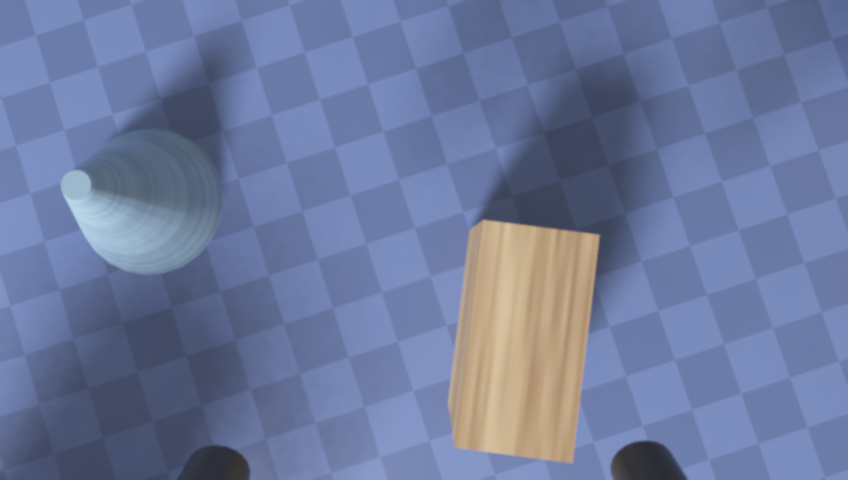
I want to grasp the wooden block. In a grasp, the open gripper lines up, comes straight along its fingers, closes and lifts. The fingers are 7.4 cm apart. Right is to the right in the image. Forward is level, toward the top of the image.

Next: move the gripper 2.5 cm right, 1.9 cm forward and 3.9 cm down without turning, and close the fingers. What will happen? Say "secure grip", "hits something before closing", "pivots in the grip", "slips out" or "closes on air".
secure grip

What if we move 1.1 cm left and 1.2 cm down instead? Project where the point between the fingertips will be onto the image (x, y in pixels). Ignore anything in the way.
(381, 448)
